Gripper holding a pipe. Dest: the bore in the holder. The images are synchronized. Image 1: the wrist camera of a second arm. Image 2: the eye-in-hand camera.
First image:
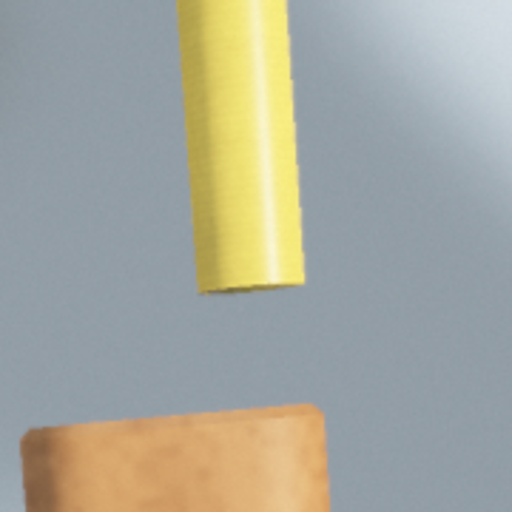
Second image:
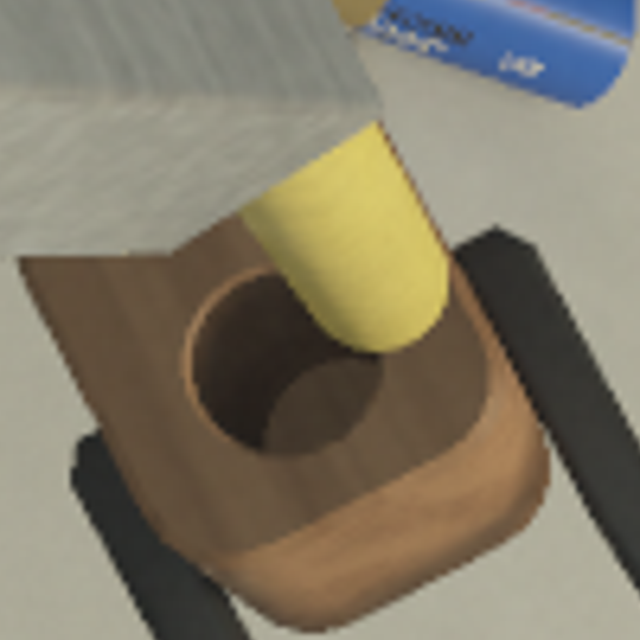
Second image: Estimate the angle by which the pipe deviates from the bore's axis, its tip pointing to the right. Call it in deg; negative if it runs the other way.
0.0
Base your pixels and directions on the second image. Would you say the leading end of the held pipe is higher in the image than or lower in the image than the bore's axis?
higher
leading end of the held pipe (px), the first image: (250, 288)
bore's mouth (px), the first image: (166, 416)
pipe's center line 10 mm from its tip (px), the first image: (240, 137)
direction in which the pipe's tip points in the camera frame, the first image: [0.09, 0.99, 0.13]
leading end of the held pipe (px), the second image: (377, 280)
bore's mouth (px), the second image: (284, 360)
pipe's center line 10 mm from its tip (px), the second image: (348, 235)
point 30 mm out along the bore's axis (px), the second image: (175, 226)
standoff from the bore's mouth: 8 mm
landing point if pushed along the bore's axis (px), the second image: (397, 314)
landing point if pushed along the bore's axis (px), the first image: (259, 408)
